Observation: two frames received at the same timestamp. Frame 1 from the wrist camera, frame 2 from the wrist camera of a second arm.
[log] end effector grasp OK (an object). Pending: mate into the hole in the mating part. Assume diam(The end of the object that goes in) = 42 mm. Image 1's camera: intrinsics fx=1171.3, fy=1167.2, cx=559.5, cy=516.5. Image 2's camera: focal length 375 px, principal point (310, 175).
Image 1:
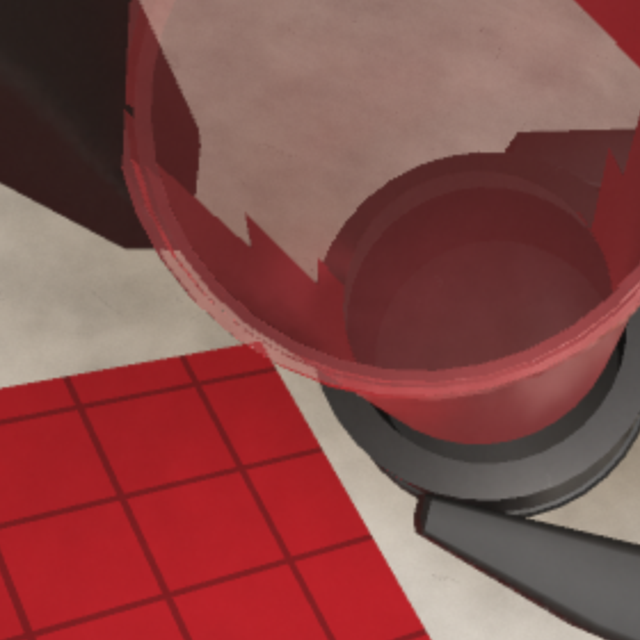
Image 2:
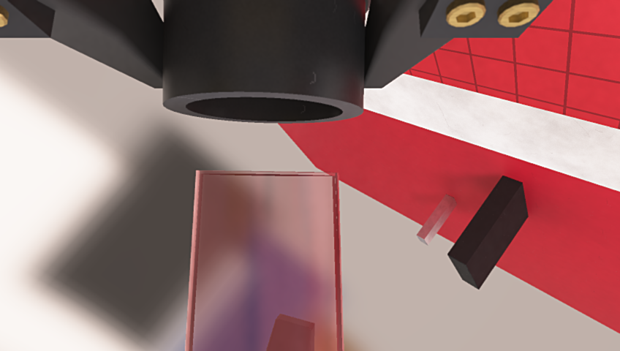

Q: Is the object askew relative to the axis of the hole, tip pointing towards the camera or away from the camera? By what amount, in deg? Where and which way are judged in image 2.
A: Away, 0.2°
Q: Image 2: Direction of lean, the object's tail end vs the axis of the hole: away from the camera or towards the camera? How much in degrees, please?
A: Towards, 0.2°
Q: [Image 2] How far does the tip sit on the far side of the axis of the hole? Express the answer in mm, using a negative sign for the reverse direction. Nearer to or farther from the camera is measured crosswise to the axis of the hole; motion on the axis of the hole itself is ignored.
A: -0.3
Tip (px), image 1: (478, 304)
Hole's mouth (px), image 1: (486, 324)
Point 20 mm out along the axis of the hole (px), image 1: (478, 294)
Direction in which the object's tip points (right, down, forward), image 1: [0.00, 0.06, 1.00]
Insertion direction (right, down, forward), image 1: [0.00, 0.06, 1.00]
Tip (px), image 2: (268, 171)
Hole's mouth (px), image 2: (266, 111)
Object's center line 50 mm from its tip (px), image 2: (266, 336)
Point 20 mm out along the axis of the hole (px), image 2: (265, 178)
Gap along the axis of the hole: 18.0 mm
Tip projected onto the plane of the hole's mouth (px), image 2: (269, 111)
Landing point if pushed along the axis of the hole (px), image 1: (486, 331)
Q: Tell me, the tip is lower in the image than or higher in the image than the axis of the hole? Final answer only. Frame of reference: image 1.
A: Lower
